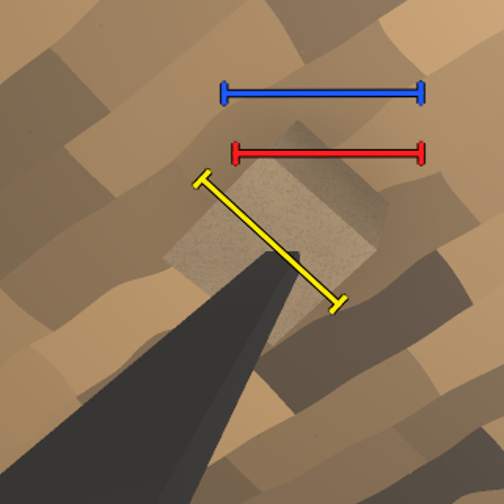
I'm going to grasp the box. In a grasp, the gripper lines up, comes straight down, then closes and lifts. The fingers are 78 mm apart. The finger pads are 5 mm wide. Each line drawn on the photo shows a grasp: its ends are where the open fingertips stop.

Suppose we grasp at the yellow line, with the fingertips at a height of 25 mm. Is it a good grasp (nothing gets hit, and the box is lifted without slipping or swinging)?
Yes.
